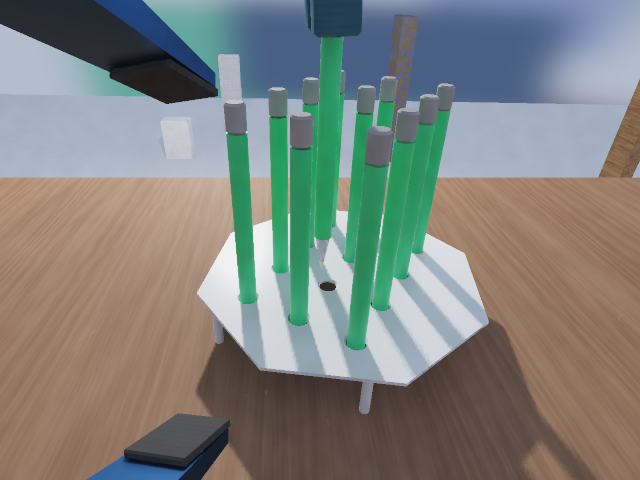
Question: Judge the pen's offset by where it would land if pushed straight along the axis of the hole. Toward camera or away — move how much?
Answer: 2.6 mm away from the camera.
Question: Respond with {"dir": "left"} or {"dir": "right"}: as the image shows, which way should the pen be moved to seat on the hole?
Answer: {"dir": "right"}
